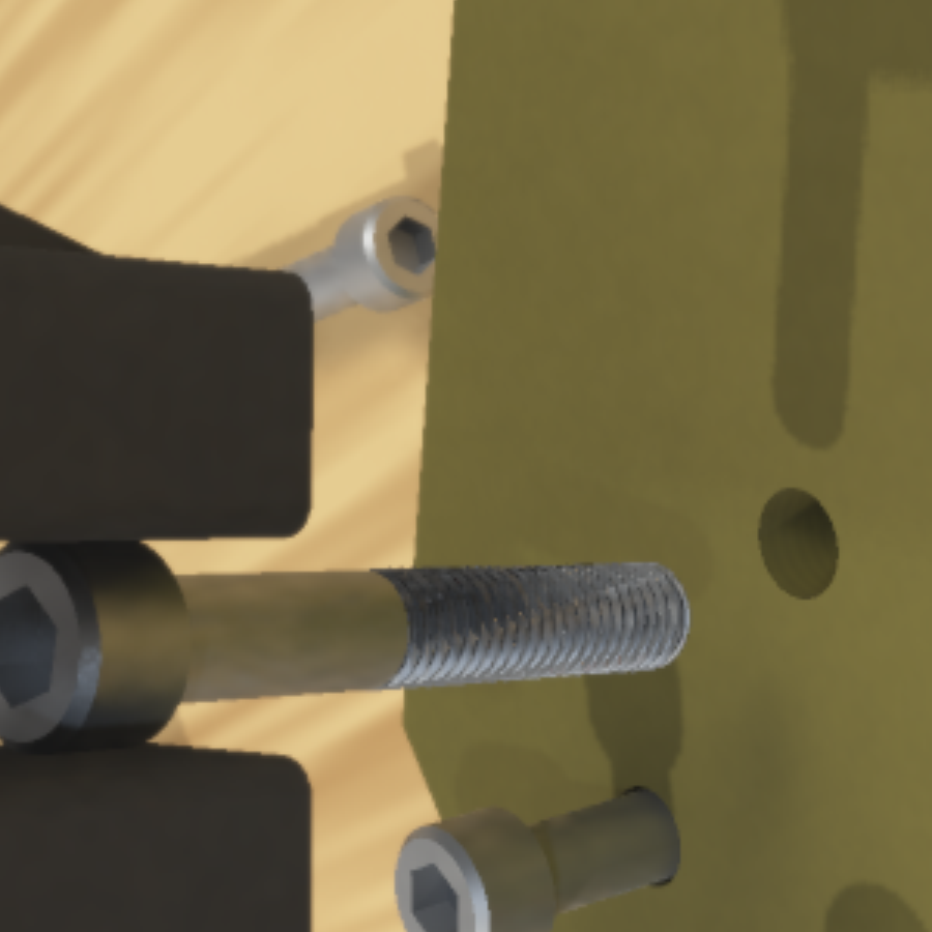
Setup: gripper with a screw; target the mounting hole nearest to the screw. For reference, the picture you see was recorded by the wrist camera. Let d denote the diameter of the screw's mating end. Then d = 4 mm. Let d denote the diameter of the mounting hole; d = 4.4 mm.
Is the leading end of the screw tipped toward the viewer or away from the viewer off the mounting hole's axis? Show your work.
If it were straight, the screw would be seen about 51° from end-on
It's seen about 38° from end-on
Its rear end leans 51 - 38 = 13° toward the viewer, so its leading end points away from the viewer
So: Away
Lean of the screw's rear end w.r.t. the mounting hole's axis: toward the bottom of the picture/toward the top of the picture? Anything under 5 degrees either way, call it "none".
Up
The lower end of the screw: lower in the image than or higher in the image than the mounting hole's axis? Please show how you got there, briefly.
Leading end at (651, 616), mounting hole at (797, 543)
Gap along the axis ≈ 8.7 mm
Pushed straight in, it lands at (821, 573)
Its miss has a component of 34.3 px toward the bottom of the picture
Scale that way ≈ 26.06 px/mm
Offset = 34.3 / 26.06 = 1.3 mm
So: Lower
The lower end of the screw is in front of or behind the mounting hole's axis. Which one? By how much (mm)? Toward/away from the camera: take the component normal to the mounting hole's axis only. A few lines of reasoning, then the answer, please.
Leading end at (651, 616), mounting hole at (797, 543)
Gap along the axis ≈ 8.7 mm
Pushed straight in, it lands at (821, 573)
Its miss has a component of 15.3 px toward the viewer
Scale that way ≈ 17.79 px/mm
Offset = 15.3 / 17.79 = 0.9 mm
So: In front, 0.9 mm
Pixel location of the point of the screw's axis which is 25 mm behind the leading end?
(120, 641)
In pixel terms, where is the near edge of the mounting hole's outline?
(835, 534)
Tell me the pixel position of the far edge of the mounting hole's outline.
(761, 553)
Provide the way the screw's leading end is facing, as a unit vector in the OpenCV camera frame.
[0.66, 0.00, 0.75]
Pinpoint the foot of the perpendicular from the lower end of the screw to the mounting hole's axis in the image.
(627, 584)
